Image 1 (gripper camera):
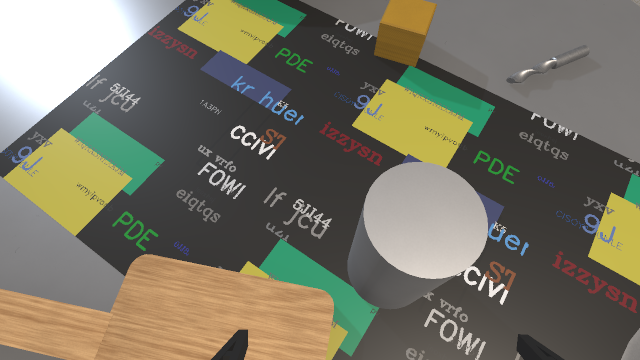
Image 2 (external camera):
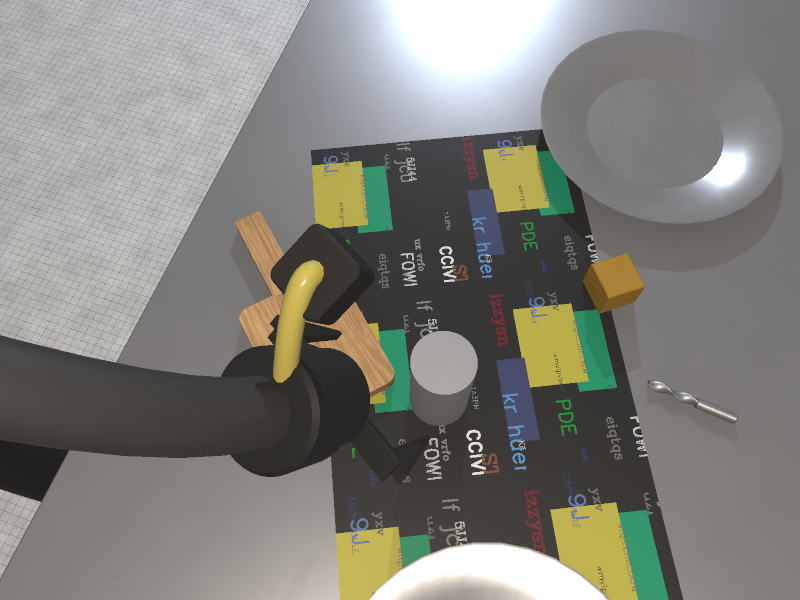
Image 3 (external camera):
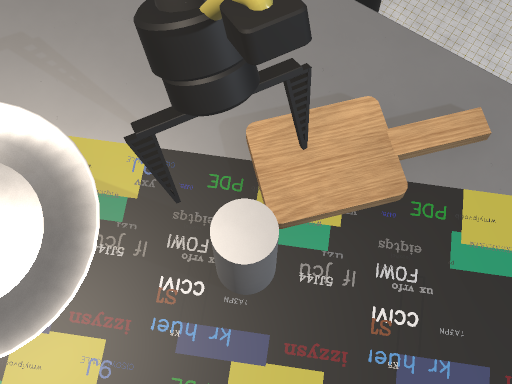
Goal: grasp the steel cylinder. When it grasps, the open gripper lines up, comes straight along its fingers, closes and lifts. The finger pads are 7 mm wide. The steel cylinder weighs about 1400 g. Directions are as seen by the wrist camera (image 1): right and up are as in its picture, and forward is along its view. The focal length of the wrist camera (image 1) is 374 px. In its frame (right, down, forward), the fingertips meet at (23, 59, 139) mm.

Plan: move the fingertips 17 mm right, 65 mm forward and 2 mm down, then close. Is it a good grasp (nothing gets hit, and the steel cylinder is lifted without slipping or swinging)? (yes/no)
no

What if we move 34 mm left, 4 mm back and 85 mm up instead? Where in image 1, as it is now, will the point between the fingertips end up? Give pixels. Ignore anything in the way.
(289, 108)

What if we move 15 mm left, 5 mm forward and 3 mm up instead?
(341, 325)

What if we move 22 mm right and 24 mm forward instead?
(423, 316)
